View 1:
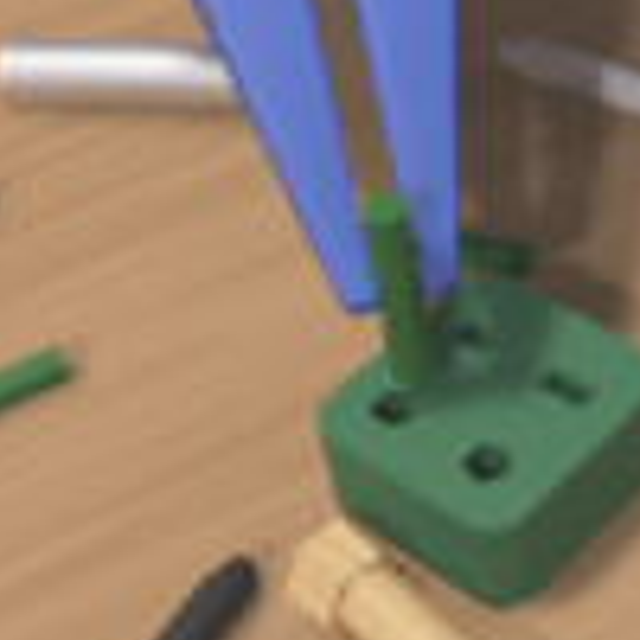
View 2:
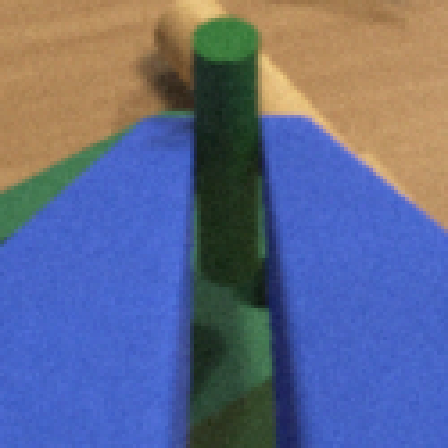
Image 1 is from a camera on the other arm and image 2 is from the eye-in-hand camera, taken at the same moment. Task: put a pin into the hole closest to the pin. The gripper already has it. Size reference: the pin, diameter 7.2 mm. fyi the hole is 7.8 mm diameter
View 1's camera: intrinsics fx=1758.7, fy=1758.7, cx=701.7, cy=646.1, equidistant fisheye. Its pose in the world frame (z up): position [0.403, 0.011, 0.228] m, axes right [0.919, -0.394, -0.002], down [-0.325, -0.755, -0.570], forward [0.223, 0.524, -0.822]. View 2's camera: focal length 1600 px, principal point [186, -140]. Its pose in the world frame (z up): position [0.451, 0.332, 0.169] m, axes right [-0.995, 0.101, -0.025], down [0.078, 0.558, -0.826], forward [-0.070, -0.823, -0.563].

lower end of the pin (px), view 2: [228, 262]
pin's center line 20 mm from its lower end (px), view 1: [396, 275]

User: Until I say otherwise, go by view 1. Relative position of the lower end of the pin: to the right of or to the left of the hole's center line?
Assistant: right

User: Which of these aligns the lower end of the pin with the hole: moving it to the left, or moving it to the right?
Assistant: left
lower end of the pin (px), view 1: [412, 366]
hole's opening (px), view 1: [395, 407]
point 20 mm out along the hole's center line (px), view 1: [377, 319]
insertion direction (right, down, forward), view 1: [0.00, 0.57, 0.82]
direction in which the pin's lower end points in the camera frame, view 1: [0.00, 0.57, 0.82]

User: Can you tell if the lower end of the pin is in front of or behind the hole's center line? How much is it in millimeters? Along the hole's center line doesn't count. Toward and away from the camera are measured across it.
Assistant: 2.3 mm behind

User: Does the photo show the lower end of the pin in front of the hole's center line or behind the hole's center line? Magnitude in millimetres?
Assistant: 2.3 mm behind
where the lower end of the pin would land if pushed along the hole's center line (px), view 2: [229, 298]

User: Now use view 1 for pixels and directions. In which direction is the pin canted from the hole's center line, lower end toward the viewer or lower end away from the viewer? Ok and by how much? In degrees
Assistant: 0.0 degrees
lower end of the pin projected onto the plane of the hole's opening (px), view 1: [417, 392]
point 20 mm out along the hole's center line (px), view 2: [264, 161]
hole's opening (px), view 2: [263, 283]
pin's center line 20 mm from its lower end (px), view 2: [227, 136]
